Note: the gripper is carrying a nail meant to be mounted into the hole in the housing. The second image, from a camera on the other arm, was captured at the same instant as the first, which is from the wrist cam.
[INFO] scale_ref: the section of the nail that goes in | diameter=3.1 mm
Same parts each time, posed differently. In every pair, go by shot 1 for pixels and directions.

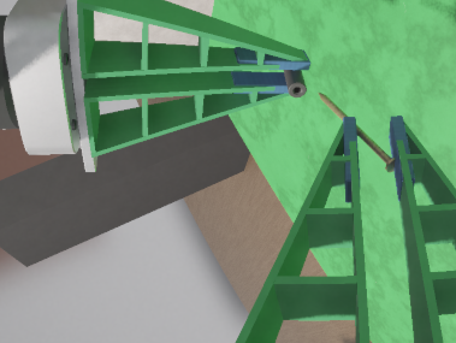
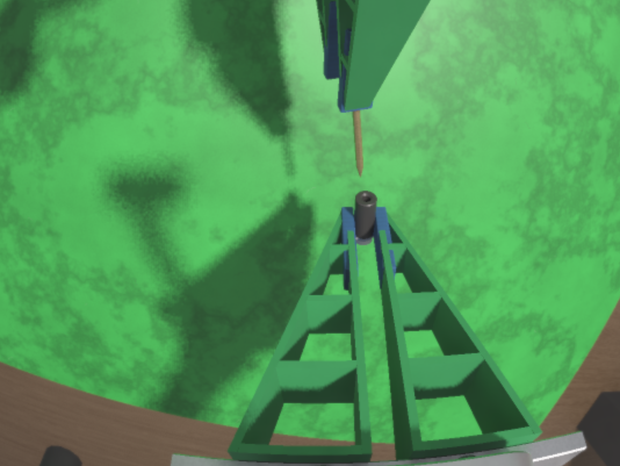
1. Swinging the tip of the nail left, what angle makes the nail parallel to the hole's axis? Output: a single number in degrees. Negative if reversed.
-20
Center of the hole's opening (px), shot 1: [297, 90]
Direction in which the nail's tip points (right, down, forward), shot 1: [-0.54, -0.55, 0.64]
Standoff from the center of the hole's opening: 2.6 mm

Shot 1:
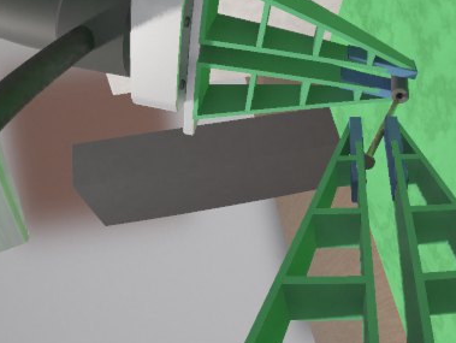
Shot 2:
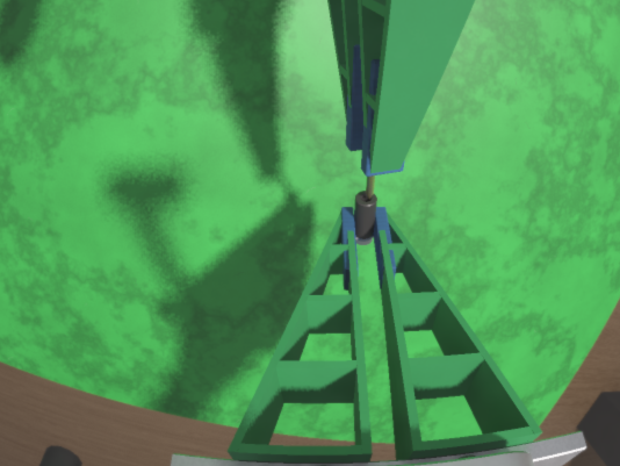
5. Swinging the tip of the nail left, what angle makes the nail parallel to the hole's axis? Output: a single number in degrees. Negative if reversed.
13
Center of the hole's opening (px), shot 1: [400, 96]
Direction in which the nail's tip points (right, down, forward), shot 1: [0.34, -0.48, 0.81]
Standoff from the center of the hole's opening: 0.2 mm

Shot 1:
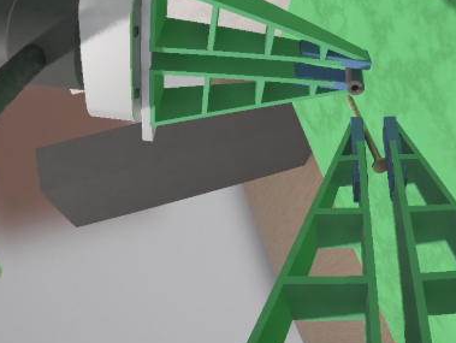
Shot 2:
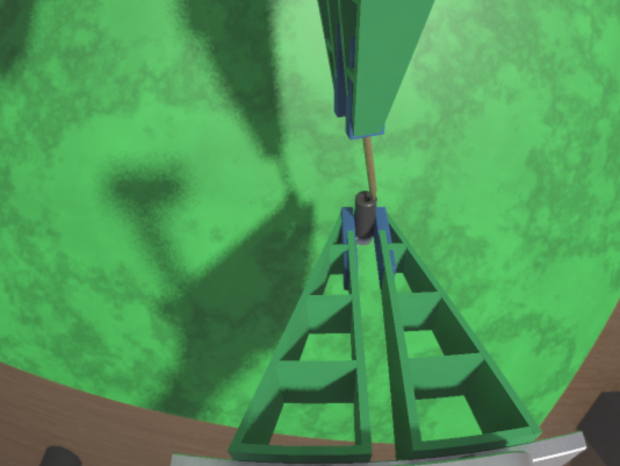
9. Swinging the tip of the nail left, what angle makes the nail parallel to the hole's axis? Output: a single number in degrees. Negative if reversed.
-12
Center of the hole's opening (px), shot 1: [355, 88]
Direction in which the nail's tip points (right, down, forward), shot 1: [-0.19, -0.54, 0.82]
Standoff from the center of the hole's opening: 1.9 mm

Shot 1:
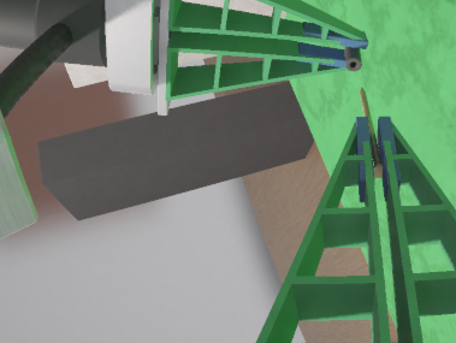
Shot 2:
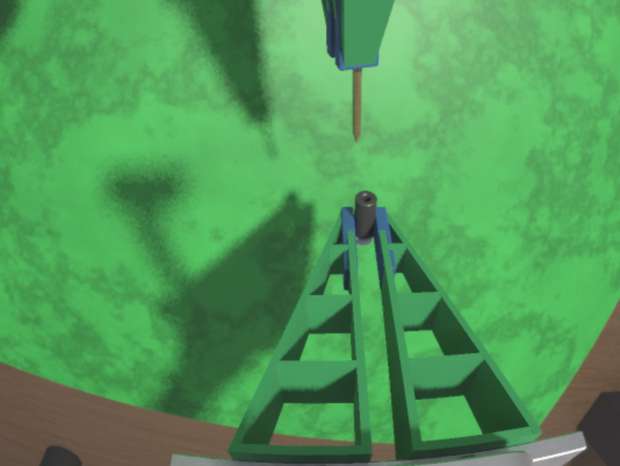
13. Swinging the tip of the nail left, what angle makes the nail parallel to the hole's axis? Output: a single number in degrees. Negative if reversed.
-4
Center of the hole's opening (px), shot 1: [353, 65]
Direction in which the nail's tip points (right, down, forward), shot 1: [-0.07, -0.64, 0.77]
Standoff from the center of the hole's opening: 26.4 mm

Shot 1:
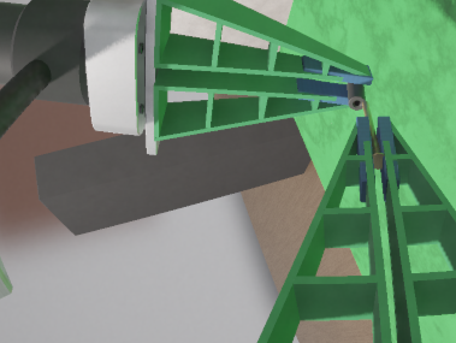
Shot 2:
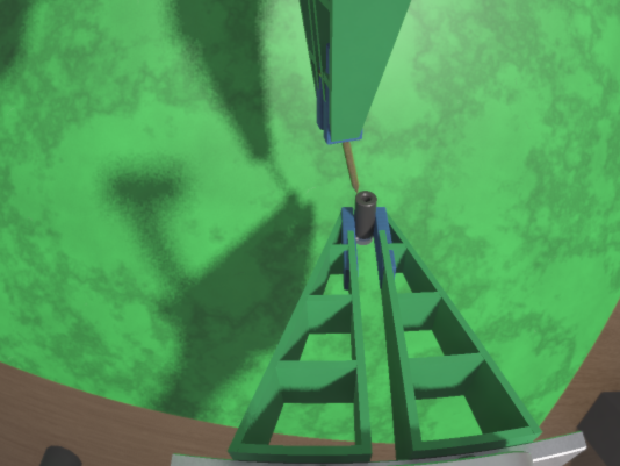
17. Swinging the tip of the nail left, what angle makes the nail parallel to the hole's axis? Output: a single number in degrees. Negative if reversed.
-3
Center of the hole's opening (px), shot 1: [357, 103]
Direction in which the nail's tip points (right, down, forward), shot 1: [-0.03, -0.46, 0.89]
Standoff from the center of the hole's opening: 0.2 mm
